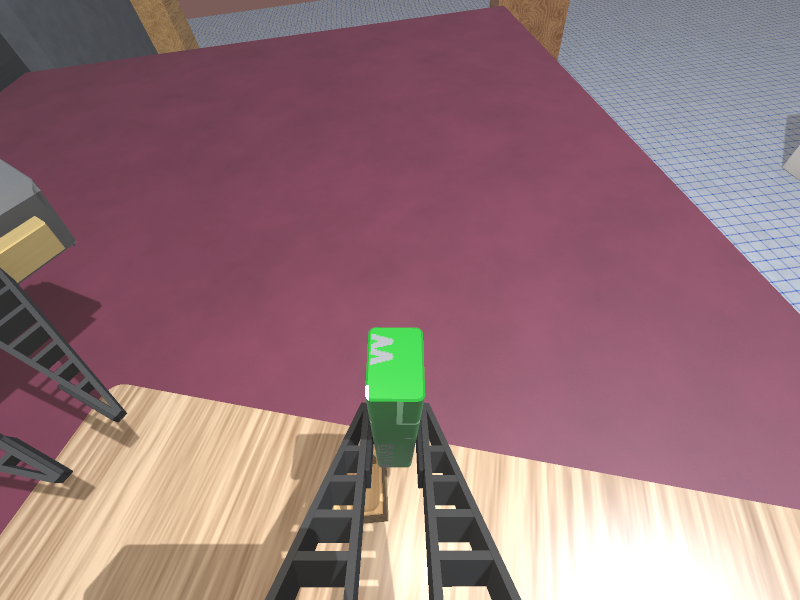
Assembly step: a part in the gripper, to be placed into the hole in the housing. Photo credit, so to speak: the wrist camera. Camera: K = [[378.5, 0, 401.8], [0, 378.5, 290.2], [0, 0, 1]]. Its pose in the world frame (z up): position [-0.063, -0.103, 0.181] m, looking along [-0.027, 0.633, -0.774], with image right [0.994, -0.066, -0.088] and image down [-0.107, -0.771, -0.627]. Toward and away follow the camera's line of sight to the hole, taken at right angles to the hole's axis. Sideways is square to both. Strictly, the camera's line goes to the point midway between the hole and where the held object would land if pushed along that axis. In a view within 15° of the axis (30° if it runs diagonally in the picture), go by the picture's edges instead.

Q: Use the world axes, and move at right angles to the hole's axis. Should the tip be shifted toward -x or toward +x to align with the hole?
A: -x

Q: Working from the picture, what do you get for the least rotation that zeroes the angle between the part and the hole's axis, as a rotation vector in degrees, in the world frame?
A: [-5, -6, 0]

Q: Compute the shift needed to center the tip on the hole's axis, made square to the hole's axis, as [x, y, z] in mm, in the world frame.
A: [-17.2, -11.8, 0.0]

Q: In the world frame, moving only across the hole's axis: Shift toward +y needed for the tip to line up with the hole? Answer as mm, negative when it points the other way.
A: -11.8

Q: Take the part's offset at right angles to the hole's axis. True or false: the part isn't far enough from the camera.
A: False

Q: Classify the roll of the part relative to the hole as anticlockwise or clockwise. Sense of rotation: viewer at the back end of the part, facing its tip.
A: clockwise

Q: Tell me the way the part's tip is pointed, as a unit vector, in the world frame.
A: [-0.10, 0.08, -0.99]

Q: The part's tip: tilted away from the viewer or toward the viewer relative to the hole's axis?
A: away

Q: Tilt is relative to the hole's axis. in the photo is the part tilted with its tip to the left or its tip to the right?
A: left

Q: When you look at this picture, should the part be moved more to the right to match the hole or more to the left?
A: left

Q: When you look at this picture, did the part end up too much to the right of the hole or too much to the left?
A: right
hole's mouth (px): (357, 480)
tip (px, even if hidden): (394, 442)
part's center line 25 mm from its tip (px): (394, 427)
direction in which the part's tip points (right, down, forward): [-0.02, 0.57, 0.82]
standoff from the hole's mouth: 7.5 mm
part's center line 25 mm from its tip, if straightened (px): (387, 421)
